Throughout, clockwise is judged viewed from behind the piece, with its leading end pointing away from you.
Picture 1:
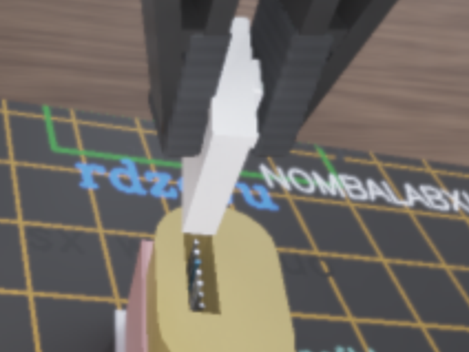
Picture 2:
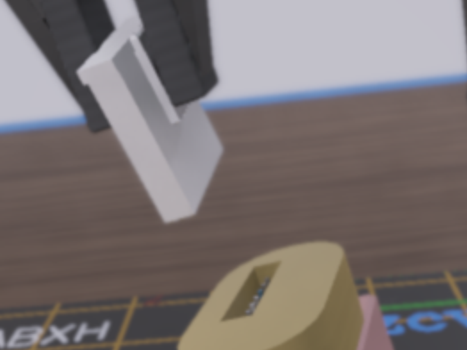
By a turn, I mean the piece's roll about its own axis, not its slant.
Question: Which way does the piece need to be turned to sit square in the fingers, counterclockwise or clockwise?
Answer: Counterclockwise
